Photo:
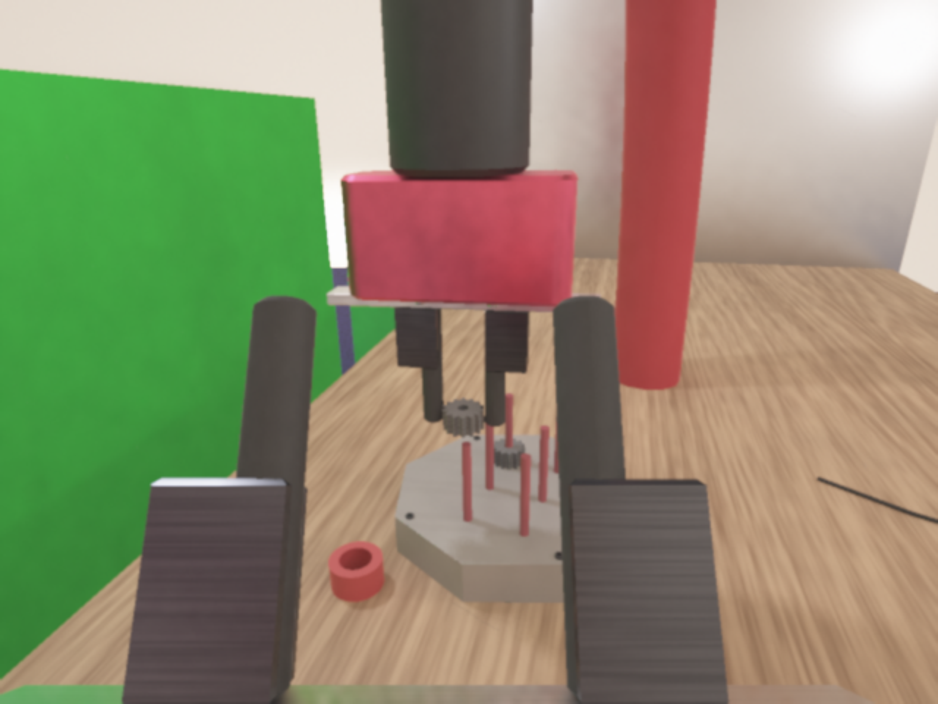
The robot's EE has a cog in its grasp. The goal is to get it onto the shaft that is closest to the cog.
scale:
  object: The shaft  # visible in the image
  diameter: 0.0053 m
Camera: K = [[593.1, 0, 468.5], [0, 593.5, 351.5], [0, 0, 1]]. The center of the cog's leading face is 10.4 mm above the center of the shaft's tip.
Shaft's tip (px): [466, 443]
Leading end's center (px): [463, 426]
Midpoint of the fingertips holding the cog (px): [464, 421]
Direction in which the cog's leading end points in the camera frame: [0.03, 0.92, 0.40]
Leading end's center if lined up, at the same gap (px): [466, 426]
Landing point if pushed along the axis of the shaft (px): [464, 444]
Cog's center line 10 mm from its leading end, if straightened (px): [463, 409]
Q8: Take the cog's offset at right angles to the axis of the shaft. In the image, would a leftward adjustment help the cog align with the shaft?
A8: No
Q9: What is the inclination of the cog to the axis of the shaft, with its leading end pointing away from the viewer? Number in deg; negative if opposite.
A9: +3
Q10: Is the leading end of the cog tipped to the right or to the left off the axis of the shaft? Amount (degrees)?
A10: 1° right
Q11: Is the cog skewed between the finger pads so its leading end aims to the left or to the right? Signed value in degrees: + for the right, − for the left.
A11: 0
